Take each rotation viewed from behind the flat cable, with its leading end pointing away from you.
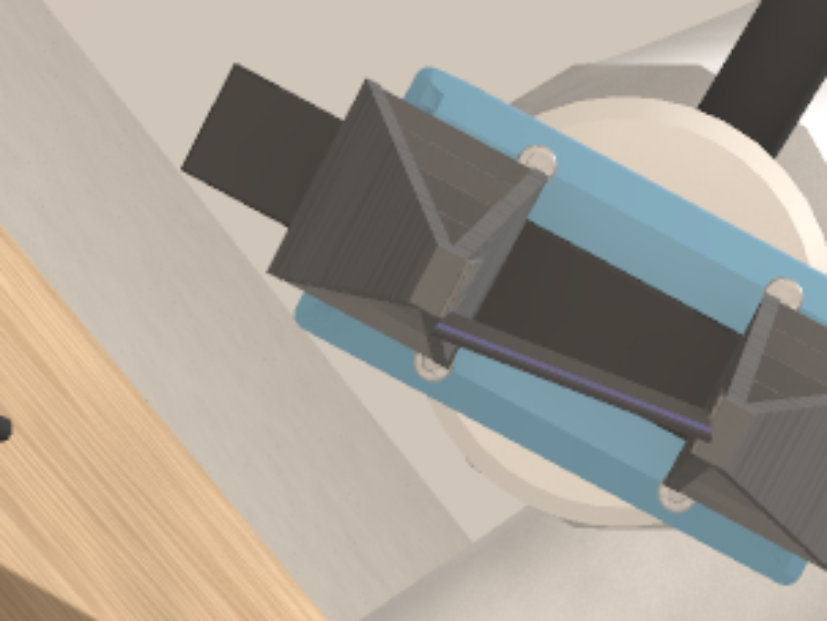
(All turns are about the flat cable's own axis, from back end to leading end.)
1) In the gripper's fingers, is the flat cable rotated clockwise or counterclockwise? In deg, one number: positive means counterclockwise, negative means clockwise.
-7
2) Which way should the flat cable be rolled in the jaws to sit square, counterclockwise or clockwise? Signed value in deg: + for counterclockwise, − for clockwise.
7
